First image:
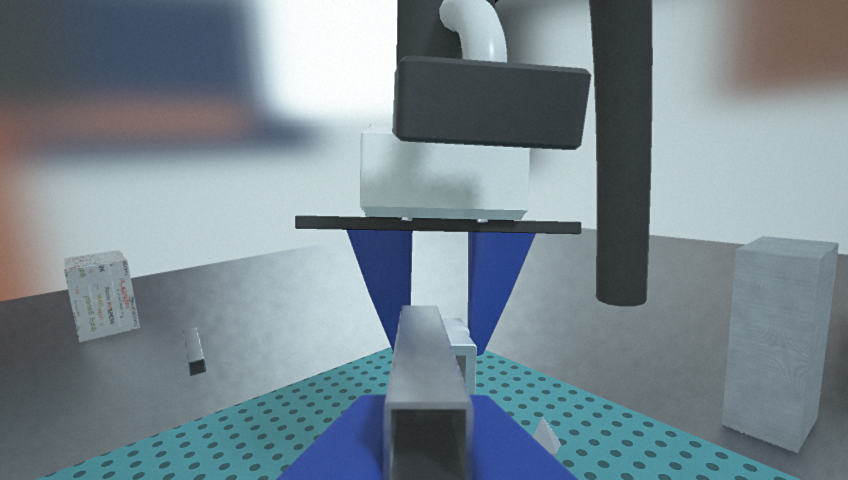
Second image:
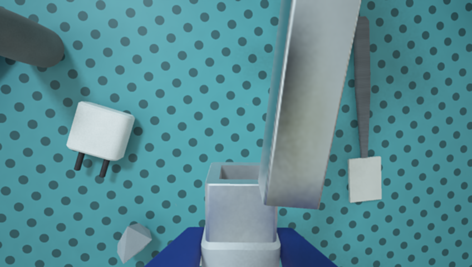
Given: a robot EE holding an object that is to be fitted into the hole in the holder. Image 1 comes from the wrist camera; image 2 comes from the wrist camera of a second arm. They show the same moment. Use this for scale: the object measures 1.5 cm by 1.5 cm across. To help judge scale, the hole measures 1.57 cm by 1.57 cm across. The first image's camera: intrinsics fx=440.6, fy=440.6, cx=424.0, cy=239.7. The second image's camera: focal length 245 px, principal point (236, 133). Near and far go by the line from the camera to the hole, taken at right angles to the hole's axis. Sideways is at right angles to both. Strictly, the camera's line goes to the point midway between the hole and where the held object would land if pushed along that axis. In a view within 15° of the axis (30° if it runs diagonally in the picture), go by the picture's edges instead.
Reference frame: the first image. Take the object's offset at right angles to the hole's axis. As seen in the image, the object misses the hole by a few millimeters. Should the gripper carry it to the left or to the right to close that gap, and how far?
To the right, 3.4 mm
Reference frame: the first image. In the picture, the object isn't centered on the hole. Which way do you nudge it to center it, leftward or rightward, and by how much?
Rightward, 3.4 mm
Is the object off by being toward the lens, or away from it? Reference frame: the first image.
Toward the lens, 24.7 mm.
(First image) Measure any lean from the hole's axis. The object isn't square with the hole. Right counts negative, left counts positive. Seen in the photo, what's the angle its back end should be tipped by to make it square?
-3°
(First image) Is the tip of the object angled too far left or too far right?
Too far right
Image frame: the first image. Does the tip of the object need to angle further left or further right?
Further left
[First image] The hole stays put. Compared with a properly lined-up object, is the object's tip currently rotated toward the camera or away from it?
The tip is rotated 6° away from the camera.
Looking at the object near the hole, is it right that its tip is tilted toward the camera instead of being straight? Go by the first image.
No
